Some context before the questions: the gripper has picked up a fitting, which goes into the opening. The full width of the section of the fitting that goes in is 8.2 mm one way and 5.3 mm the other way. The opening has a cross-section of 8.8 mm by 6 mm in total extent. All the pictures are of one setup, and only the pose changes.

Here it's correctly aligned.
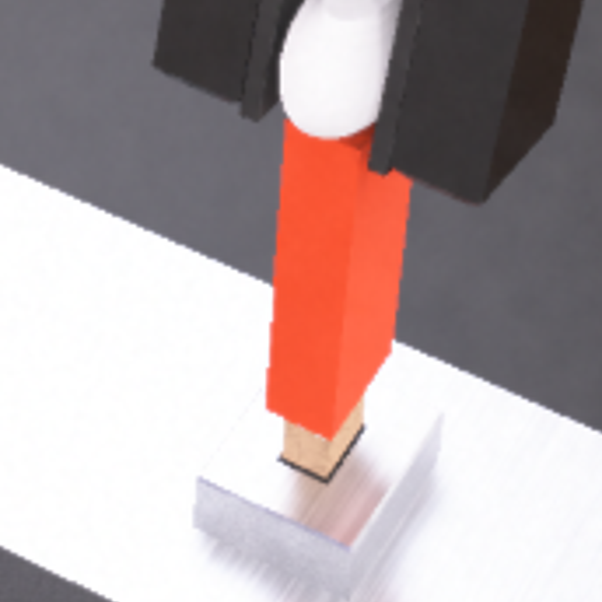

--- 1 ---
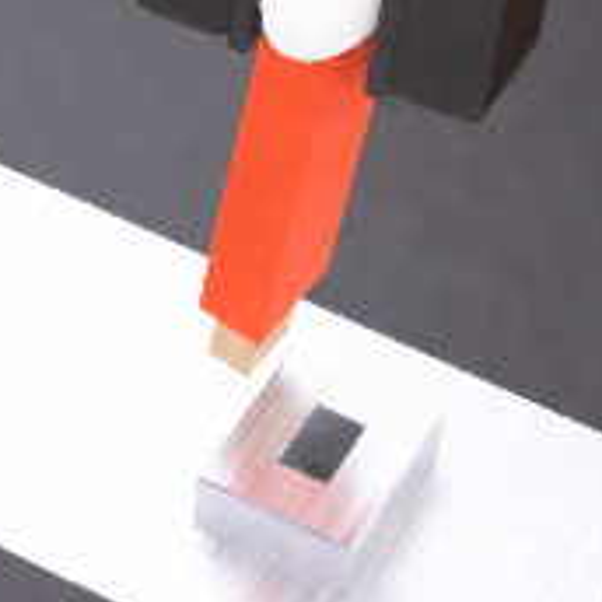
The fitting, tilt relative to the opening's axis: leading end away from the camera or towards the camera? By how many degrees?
Away, 3 degrees

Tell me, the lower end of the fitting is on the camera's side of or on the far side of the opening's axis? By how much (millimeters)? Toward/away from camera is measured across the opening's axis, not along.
Far side, 9.9 mm

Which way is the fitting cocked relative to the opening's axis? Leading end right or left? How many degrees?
Left, 7 degrees

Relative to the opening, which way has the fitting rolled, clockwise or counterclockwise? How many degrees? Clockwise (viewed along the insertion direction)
Clockwise, 4 degrees

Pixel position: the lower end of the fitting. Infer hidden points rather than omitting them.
(247, 343)

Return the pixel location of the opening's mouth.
(322, 442)

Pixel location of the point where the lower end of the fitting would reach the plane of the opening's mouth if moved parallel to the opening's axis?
(246, 363)

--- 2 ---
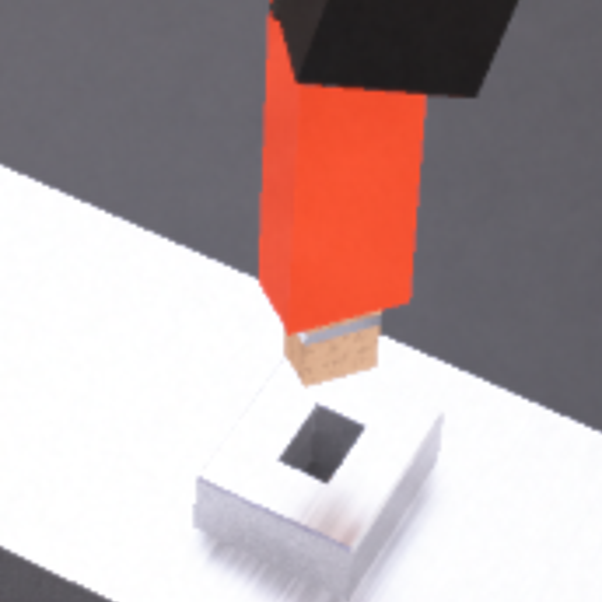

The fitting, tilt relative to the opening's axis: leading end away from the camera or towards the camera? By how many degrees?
Towards, 5 degrees

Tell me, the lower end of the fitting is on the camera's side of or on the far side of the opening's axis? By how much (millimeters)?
0.0 mm

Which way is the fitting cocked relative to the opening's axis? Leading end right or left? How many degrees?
Right, 2 degrees

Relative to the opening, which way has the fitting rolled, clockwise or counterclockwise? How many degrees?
Clockwise, 39 degrees

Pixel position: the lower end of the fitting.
(329, 362)

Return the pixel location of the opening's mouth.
(322, 442)

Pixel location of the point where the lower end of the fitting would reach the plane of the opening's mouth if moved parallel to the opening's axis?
(321, 443)

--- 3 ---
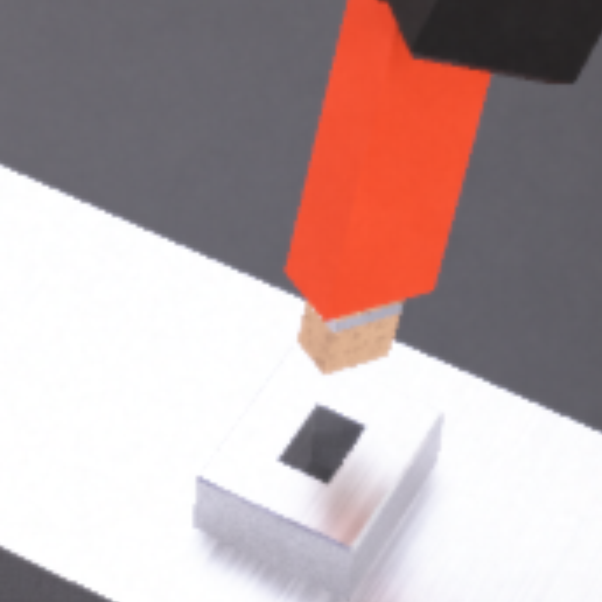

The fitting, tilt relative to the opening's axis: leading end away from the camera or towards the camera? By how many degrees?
Towards, 7 degrees

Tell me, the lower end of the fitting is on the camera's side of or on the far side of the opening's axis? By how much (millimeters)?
Far side, 3.1 mm

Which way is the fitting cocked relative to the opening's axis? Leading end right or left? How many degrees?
Left, 6 degrees

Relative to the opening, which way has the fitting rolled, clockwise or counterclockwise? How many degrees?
Clockwise, 31 degrees

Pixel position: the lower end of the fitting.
(342, 350)

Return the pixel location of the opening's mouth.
(322, 442)

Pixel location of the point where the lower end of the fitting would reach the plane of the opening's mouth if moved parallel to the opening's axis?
(335, 420)

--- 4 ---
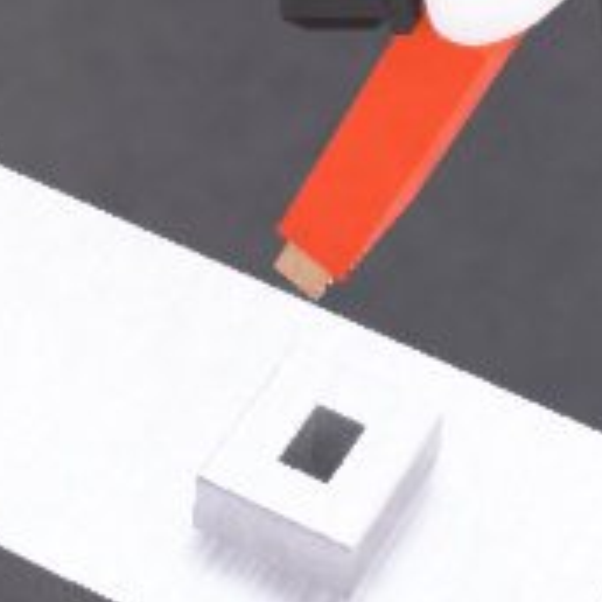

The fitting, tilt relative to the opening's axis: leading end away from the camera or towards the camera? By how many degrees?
Away, 13 degrees

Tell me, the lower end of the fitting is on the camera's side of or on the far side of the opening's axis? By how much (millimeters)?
Far side, 0.1 mm

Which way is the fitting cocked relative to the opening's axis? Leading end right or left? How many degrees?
Left, 15 degrees

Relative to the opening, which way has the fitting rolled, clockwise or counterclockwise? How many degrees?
Clockwise, 5 degrees

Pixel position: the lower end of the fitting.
(317, 258)

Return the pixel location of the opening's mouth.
(322, 442)

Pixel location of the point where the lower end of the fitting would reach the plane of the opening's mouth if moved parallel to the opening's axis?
(300, 440)

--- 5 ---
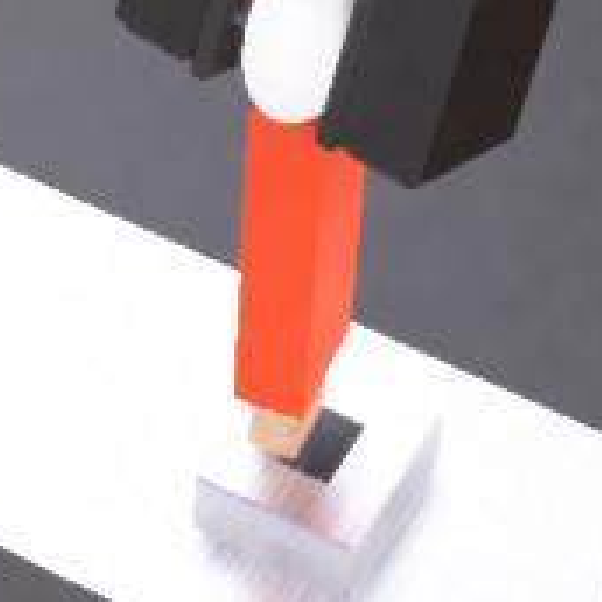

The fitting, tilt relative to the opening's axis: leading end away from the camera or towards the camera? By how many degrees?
0 degrees

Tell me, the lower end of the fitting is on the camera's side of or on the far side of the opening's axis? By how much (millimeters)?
Far side, 1.9 mm

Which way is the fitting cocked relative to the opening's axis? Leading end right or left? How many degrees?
0 degrees

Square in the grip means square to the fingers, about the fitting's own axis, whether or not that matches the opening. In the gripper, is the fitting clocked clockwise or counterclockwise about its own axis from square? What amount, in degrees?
Counterclockwise, 16 degrees

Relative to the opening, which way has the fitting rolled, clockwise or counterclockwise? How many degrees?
Counterclockwise, 7 degrees

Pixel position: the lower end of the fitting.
(286, 424)

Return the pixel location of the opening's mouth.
(322, 442)

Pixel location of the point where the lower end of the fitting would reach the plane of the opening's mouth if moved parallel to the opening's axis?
(286, 425)

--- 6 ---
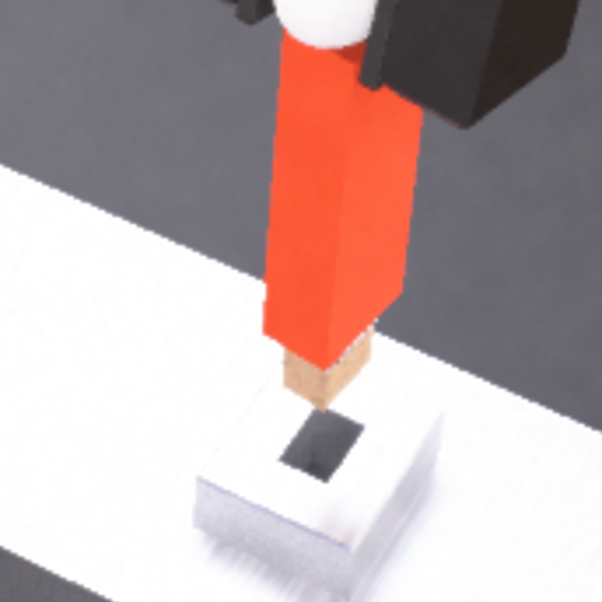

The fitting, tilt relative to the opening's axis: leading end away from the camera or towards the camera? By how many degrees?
0 degrees

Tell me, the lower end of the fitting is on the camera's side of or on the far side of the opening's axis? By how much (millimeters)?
Camera's side, 2.5 mm

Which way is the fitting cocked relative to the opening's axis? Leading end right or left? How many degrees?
0 degrees

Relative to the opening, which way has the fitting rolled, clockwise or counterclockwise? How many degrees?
Clockwise, 7 degrees

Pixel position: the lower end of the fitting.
(325, 376)

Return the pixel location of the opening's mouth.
(322, 442)

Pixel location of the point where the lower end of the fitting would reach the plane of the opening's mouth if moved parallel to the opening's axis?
(317, 461)

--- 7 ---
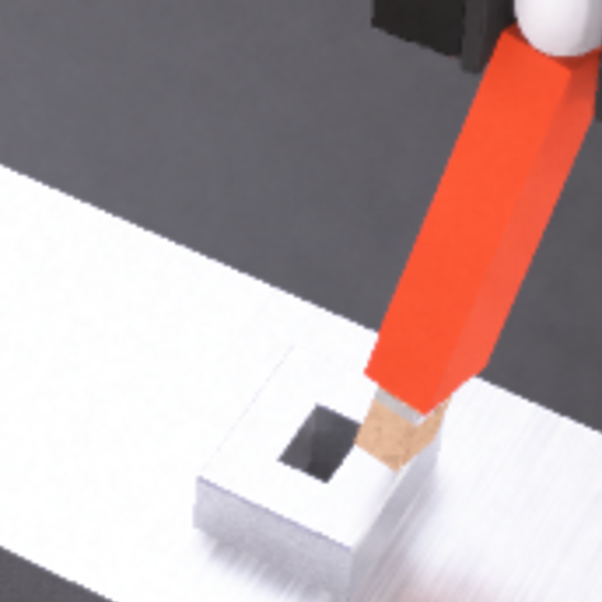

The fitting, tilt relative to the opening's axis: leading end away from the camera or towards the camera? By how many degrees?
Towards, 15 degrees

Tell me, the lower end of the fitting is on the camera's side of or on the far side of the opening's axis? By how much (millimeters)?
Camera's side, 3.4 mm

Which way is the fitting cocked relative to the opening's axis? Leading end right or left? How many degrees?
Left, 14 degrees

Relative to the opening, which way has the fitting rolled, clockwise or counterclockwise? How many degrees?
Clockwise, 6 degrees

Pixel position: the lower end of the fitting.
(393, 444)

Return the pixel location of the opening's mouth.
(322, 442)

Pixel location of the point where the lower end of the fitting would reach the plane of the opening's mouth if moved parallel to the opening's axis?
(389, 476)
